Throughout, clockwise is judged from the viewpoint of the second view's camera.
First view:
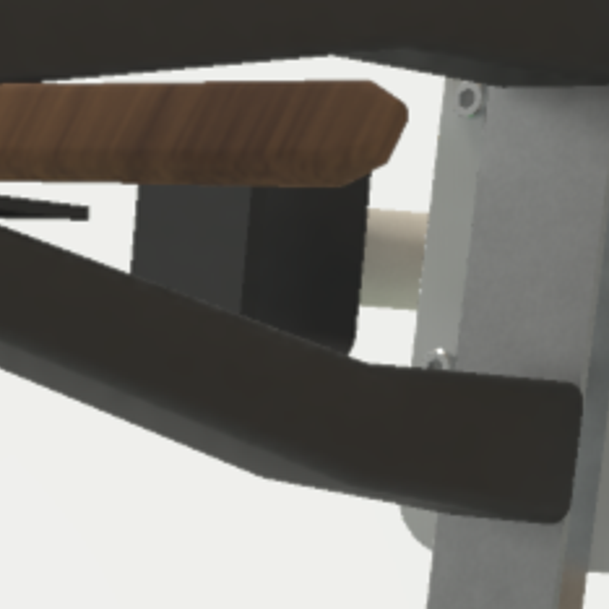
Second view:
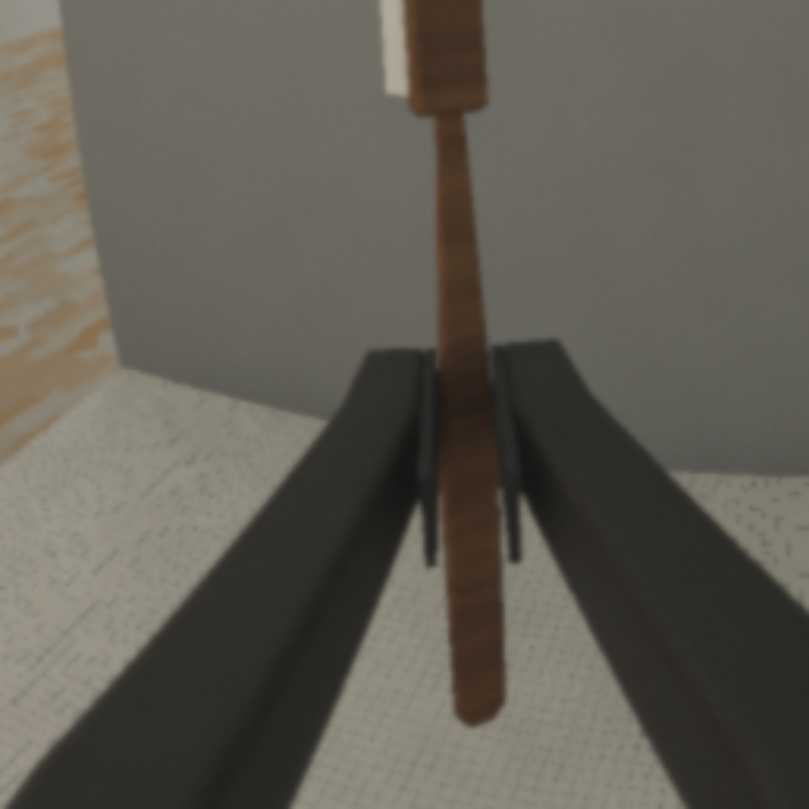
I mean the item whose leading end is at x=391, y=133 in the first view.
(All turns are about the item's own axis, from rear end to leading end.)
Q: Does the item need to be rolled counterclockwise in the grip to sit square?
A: no
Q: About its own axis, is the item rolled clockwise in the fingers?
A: no
